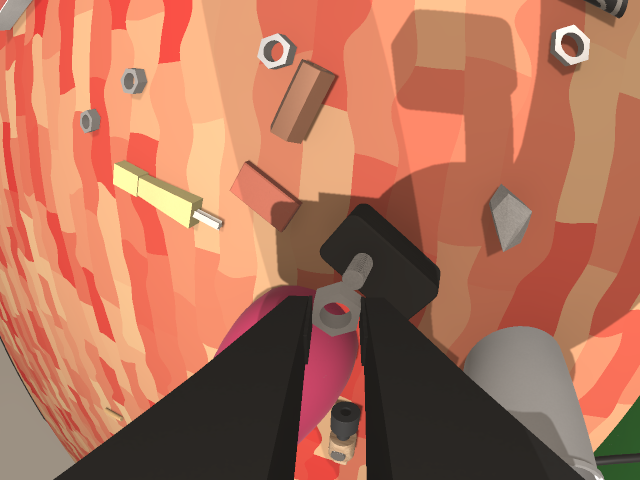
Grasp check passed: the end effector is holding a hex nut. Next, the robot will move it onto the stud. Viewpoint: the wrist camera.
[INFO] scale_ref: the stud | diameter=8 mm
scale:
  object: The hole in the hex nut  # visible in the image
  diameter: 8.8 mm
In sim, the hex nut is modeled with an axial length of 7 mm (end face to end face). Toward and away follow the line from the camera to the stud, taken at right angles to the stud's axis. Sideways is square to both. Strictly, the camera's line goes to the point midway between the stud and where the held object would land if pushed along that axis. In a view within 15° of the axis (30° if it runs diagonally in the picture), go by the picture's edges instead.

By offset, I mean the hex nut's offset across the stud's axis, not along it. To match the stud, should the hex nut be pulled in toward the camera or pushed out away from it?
Pushed out

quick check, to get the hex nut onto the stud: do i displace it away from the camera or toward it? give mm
away from the camera, 3.7 mm

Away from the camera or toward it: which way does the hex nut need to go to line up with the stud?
away

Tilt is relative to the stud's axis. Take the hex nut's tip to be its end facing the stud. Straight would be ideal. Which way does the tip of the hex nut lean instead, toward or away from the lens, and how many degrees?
Away from the lens, 6.0°

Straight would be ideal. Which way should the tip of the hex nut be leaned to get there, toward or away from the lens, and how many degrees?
Toward the lens, 6.0°

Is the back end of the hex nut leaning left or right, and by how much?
Right, 12.0°

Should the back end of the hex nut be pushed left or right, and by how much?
Left, 12.0°
